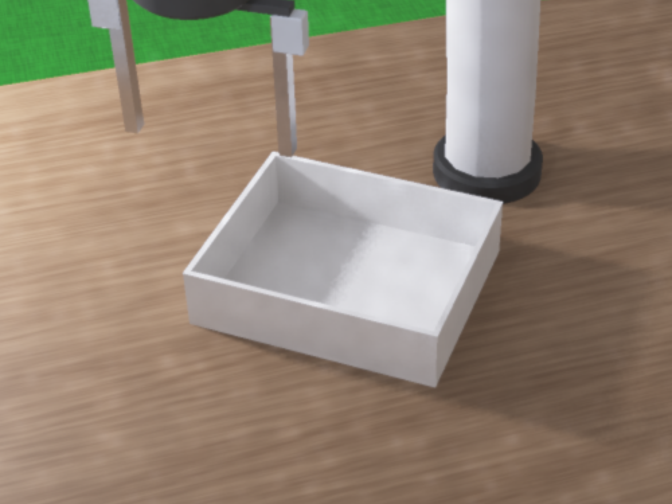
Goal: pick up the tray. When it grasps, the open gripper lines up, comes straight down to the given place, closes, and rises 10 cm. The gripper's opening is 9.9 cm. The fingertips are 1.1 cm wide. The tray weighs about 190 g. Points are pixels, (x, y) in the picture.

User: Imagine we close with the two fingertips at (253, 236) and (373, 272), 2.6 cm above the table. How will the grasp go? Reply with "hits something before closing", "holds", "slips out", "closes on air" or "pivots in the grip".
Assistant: closes on air
